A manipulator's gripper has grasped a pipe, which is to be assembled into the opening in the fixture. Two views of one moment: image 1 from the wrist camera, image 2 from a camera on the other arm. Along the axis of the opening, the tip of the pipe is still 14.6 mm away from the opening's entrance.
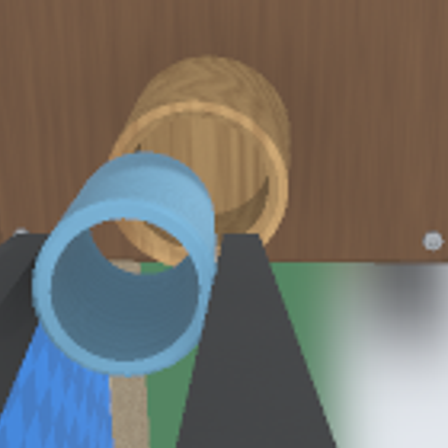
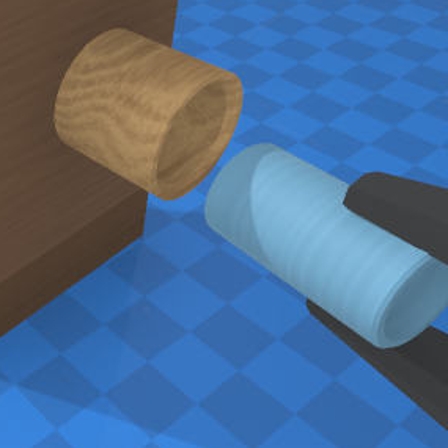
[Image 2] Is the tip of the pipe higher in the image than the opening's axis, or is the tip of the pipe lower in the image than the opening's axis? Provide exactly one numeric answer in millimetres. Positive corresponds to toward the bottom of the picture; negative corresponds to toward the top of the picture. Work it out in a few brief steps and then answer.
Tip at [245, 189], opening at [198, 138]
Gap along the axis ≈ 14.6 mm
Pushed straight in, it lands at [194, 162]
Its miss has a component of 23.5 px toward the bottom of the picture
Scale that way ≈ 4.01 px/mm
Offset = 23.5 / 4.01 = 5.9 mm
Answer: 5.9
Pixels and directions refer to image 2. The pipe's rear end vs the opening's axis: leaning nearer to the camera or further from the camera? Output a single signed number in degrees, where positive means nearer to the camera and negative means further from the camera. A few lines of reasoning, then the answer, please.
If it were straight, the pipe would be seen about 70° from end-on
It's seen about 57° from end-on
Its rear end leans 70 - 57 = 13° nearer to the camera, so its tip points further from the camera
Answer: 13
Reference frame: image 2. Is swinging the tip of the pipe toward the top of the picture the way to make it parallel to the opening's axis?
No
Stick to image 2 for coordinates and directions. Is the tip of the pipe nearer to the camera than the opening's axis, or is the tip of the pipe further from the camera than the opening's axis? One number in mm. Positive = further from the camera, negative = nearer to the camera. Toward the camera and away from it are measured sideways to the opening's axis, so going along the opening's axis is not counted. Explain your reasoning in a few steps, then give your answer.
Image 2: tip at [245, 189], opening at [198, 138]
Image 1: tip at [145, 220], opening at [196, 188]
Let g be the gap along the axis, d the offset away from image 2's camera, and s the offset downward in image 2
s ≈ 5.9 mm
In image 2 it looks 15.4 mm out along the axis: 0.91 g + 0.42 d - 0.01 s = 15.4
In image 1 it looks 7.9 mm out along the axis: 0.4 g + 0.83 d - 0.39 s = 7.9
Solving: g = 14.6 mm, d = 5.3 mm
Answer: 5.3
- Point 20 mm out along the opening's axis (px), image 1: [185, 232]
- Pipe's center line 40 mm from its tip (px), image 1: [128, 280]
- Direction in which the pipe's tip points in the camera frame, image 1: [-0.07, -0.17, 0.98]
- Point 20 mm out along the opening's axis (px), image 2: [271, 174]
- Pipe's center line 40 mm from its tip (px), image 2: [397, 283]
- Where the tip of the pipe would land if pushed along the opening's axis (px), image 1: [156, 189]
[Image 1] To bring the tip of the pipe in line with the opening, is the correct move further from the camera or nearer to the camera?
Nearer
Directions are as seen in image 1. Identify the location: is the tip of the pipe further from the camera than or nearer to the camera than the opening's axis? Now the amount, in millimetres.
Further, 2.7 mm
